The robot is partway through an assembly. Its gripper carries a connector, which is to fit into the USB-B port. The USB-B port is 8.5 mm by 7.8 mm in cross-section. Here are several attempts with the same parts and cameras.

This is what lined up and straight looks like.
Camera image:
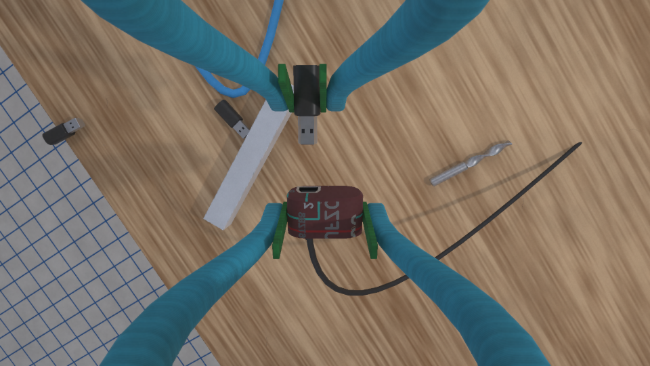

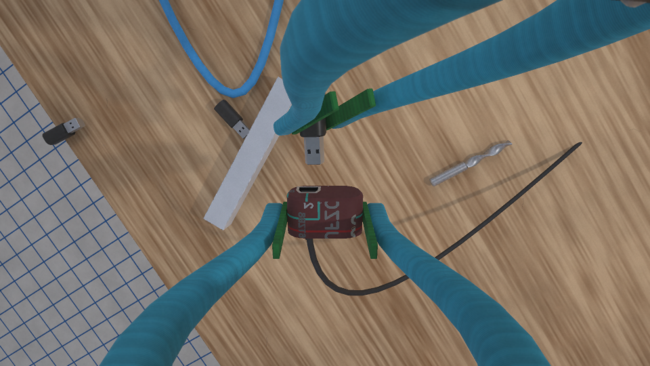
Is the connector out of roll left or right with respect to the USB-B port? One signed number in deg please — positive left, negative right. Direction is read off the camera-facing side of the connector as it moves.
4

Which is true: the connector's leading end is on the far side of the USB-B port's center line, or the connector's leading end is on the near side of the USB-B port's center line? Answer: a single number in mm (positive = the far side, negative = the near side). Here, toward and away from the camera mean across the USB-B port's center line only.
-1.2

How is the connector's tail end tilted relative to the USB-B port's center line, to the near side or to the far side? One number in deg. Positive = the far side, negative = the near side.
-1
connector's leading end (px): (314,162)
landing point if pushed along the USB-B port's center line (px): (315,190)
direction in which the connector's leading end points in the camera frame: [0.05, 0.96, 0.29]

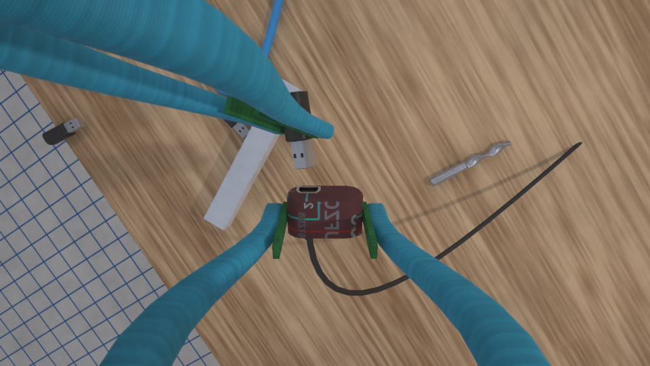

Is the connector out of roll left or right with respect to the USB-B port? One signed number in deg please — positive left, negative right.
25

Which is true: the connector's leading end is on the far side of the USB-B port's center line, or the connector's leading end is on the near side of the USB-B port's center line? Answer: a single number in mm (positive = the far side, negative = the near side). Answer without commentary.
-0.5

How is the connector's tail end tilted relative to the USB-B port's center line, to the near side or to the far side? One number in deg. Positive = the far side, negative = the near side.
6
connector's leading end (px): (304,167)
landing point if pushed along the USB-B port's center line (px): (305,190)
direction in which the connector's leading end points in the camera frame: [0.14, 0.97, 0.18]

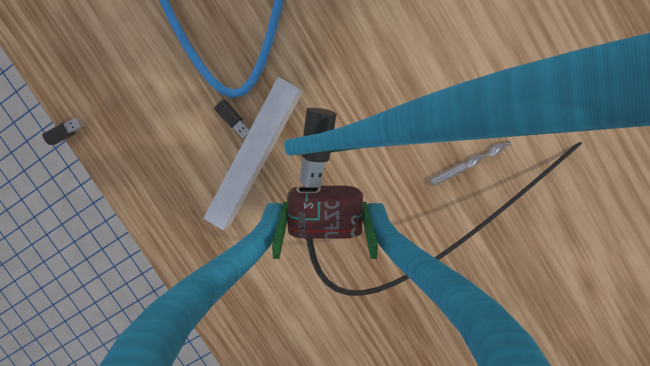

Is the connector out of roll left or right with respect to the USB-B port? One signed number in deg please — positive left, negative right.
-25

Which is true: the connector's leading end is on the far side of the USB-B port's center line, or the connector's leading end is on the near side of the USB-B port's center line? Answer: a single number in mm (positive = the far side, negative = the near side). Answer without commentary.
-4.7

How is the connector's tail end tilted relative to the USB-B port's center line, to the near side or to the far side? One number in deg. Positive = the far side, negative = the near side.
-6
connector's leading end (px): (311,184)
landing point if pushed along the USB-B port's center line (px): (311,192)
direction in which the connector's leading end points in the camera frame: [-0.14, 0.93, 0.35]

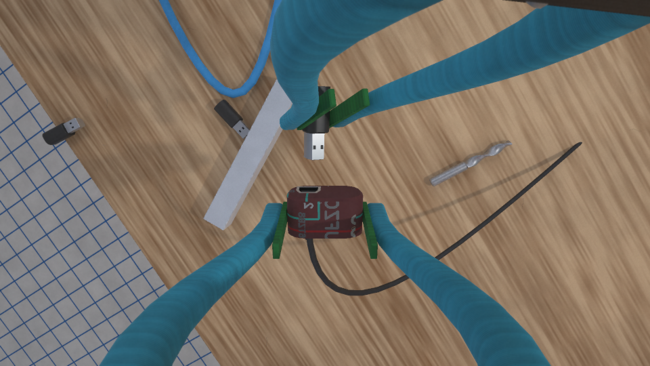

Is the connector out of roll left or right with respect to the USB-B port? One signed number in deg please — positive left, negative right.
-23

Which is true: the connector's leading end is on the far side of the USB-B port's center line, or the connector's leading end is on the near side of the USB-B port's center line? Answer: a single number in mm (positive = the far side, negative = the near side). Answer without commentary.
7.1

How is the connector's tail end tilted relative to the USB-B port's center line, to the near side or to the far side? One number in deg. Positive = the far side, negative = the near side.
0
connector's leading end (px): (314,158)
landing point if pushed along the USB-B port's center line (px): (315,185)
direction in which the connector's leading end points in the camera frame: [-0.03, 0.96, 0.26]

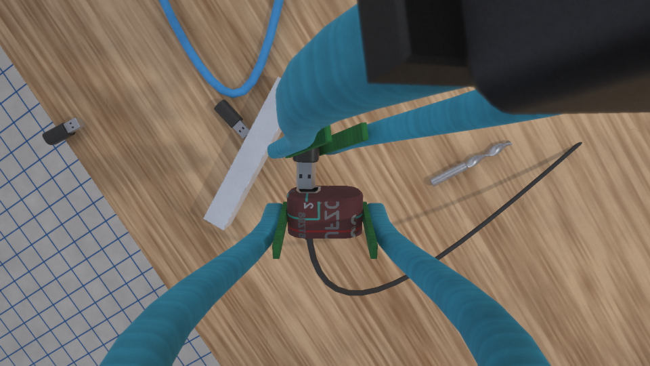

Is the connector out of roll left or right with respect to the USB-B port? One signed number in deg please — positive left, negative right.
3

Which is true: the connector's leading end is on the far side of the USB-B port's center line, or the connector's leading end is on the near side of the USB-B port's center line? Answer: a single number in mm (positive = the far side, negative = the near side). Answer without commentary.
-2.3

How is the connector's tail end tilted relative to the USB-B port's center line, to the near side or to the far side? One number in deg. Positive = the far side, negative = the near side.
0
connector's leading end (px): (305,187)
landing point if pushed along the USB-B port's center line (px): (305,191)
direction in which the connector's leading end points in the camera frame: [-0.03, 0.96, 0.26]

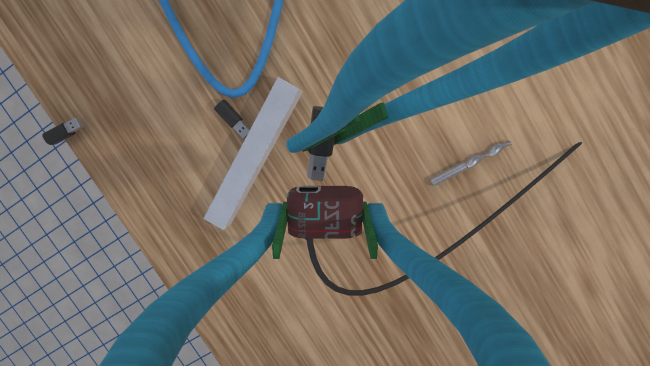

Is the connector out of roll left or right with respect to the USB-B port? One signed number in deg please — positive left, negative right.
-10

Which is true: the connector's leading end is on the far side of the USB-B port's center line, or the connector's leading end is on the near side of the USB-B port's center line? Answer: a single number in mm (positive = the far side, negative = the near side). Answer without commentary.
7.5

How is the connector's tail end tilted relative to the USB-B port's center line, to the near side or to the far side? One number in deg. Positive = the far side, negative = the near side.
-4
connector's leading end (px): (315,177)
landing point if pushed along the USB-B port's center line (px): (315,185)
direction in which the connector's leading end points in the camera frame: [-0.14, 0.93, 0.33]

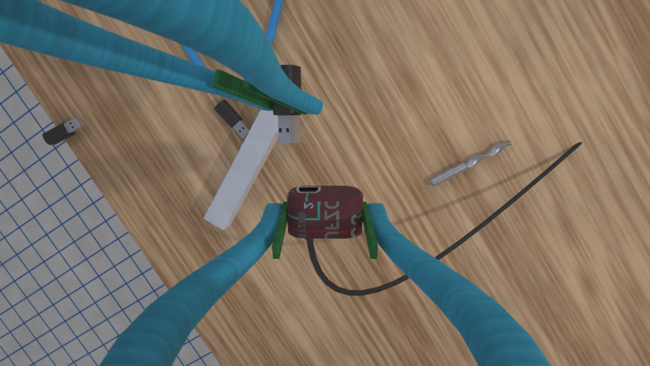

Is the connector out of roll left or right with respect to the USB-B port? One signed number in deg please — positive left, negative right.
25

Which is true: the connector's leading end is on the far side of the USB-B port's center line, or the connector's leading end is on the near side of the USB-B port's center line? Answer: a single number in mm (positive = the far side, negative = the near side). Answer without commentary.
1.7

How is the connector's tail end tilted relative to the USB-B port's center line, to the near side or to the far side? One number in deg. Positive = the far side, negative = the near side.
6
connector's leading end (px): (288,143)
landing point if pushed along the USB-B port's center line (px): (290,189)
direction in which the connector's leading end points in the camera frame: [0.02, 0.99, 0.16]
